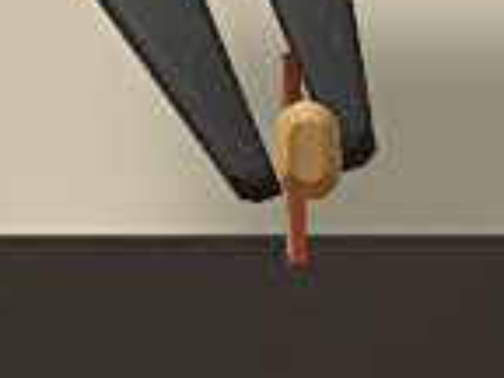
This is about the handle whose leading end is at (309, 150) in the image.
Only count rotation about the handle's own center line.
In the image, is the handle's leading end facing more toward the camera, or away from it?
toward

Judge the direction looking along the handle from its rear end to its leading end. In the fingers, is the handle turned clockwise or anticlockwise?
anticlockwise

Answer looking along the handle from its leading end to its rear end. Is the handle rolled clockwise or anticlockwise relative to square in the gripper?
clockwise

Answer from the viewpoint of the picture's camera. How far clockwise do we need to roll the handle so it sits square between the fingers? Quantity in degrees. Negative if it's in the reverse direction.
-19

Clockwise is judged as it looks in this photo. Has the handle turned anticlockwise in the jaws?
no
